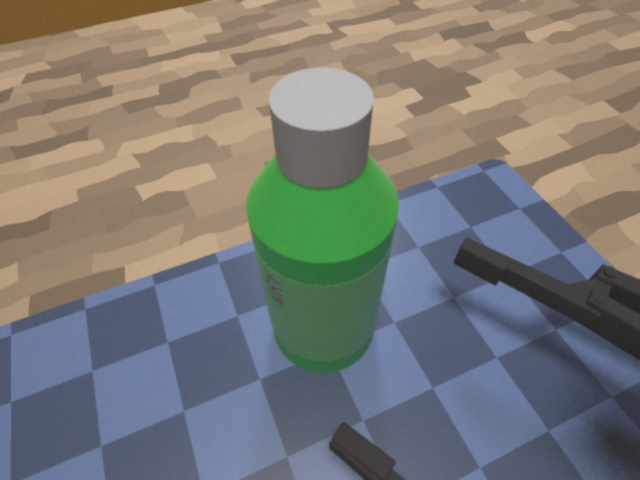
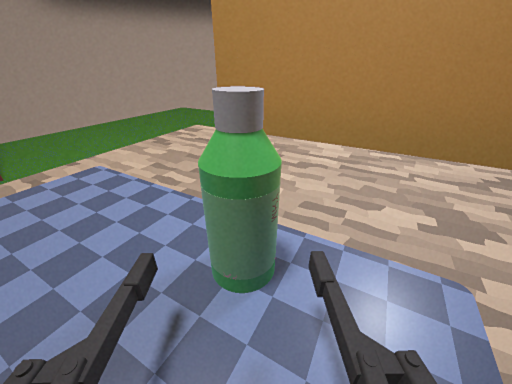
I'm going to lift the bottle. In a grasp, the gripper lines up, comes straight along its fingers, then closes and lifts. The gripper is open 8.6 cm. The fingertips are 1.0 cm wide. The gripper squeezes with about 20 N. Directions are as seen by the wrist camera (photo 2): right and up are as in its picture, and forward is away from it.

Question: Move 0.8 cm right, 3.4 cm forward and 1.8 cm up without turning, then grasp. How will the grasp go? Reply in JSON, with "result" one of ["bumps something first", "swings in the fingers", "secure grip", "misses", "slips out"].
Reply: {"result": "secure grip"}

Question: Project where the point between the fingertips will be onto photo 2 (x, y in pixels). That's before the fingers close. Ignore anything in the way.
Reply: (249, 220)

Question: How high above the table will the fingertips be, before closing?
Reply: 5.0 cm
